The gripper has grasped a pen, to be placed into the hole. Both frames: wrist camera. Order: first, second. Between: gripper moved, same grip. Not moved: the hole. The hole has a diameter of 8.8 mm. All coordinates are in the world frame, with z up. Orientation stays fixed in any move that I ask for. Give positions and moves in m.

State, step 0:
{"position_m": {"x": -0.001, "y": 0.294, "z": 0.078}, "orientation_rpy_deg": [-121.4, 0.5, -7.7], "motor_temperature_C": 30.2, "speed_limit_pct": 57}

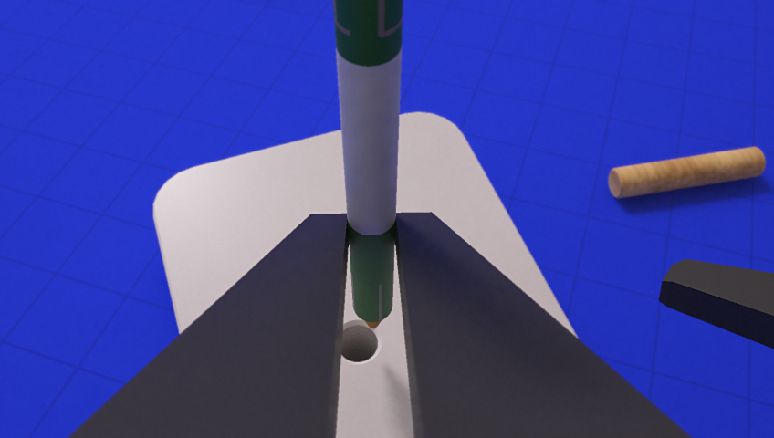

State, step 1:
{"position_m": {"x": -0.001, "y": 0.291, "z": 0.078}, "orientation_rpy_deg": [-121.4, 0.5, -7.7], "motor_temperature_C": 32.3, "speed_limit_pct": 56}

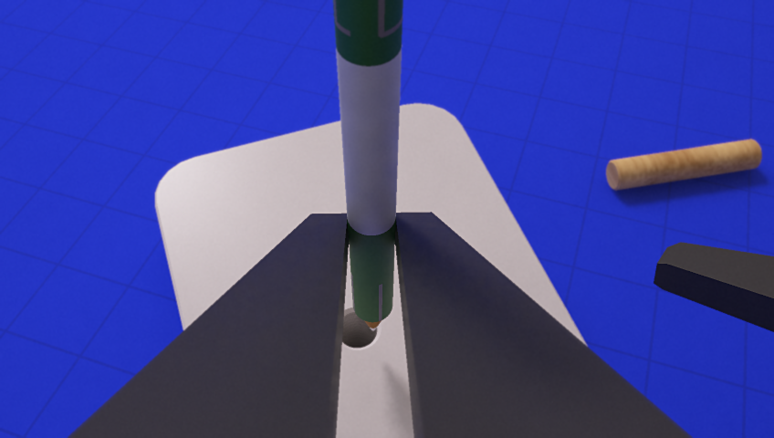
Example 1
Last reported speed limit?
56%
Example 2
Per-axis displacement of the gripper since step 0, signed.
{"x": 0.000, "y": -0.003, "z": 0.000}
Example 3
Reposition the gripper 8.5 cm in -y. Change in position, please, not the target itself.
{"x": 0.000, "y": -0.085, "z": 0.000}
